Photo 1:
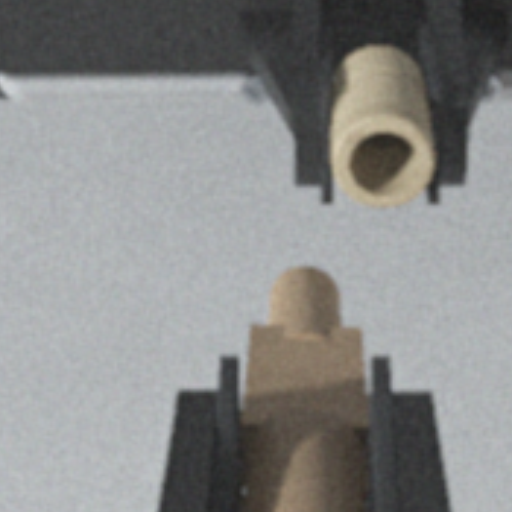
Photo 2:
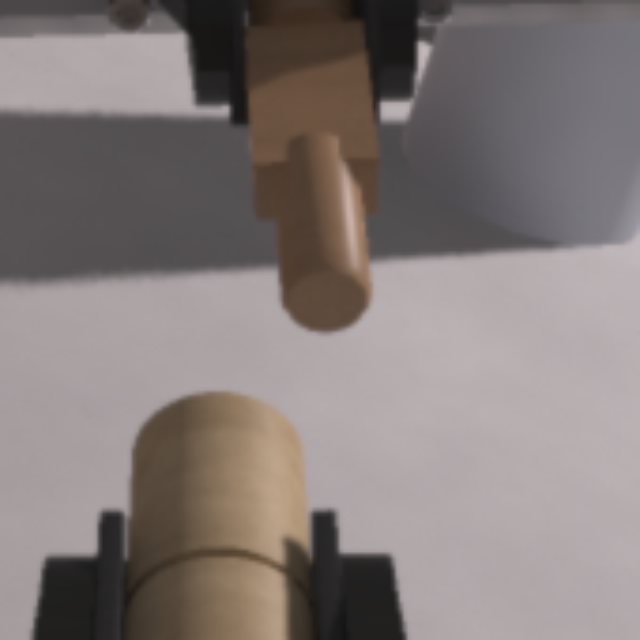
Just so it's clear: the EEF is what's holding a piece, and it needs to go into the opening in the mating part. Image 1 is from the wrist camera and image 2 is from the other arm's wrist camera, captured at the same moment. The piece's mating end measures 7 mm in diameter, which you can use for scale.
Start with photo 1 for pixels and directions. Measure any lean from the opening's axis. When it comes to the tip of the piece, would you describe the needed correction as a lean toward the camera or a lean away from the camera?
Toward
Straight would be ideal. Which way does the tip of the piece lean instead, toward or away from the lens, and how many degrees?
Away from the lens, 5°
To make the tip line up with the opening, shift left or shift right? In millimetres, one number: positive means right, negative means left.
8.5
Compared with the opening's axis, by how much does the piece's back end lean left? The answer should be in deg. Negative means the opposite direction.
-1
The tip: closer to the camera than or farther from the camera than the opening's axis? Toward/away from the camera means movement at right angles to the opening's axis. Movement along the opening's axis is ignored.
farther
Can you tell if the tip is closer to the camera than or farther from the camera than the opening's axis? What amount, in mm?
4.1 mm farther
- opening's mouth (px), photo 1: (383, 163)
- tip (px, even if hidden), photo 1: (305, 294)
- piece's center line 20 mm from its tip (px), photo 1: (304, 383)
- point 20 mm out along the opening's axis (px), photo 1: (389, 242)
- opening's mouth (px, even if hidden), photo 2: (217, 455)
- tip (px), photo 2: (327, 302)
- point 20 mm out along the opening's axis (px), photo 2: (216, 280)
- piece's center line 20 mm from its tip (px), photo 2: (312, 146)
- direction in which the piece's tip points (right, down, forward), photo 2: [0.02, 0.65, -0.76]
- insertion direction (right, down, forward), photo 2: [0.01, 0.58, -0.81]
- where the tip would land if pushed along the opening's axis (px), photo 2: (343, 503)
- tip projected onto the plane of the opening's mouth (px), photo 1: (308, 199)
